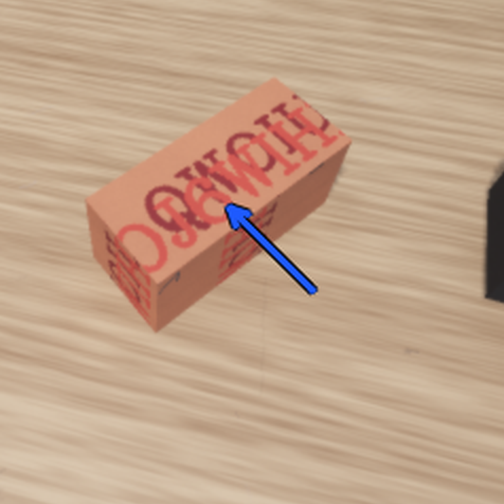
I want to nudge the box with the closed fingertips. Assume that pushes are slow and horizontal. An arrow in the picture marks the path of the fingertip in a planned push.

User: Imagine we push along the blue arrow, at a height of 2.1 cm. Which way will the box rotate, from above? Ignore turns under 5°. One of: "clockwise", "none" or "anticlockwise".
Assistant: none
